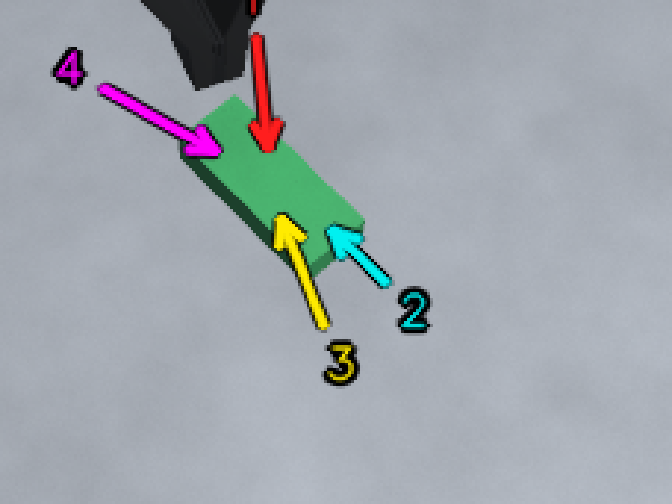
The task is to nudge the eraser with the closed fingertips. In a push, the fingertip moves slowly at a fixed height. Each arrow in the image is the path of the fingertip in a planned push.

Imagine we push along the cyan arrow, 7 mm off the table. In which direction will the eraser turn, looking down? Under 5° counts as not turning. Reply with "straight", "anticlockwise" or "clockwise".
straight
